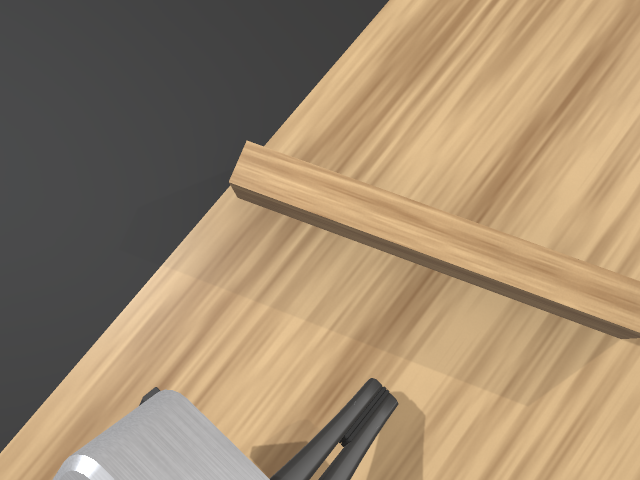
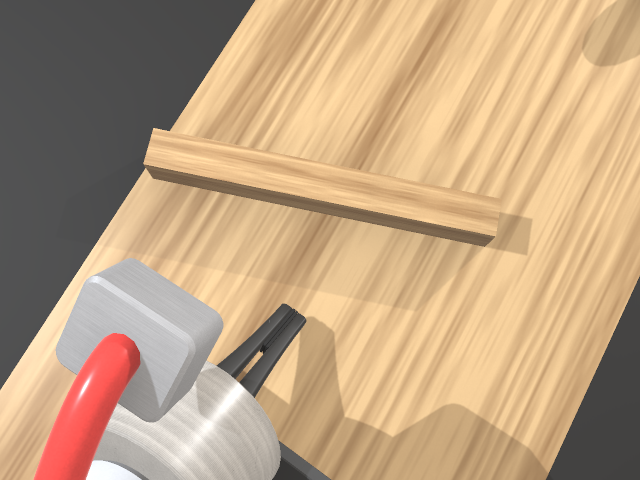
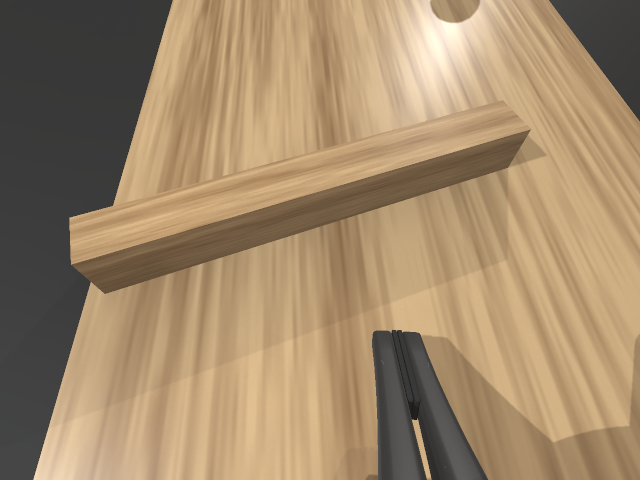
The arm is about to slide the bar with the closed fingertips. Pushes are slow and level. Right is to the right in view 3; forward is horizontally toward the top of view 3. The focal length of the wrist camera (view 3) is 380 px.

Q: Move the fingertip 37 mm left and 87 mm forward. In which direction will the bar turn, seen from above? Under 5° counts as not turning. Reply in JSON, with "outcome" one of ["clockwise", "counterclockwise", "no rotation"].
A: {"outcome": "clockwise"}

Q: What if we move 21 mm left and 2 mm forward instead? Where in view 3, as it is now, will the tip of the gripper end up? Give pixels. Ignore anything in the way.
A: (329, 332)
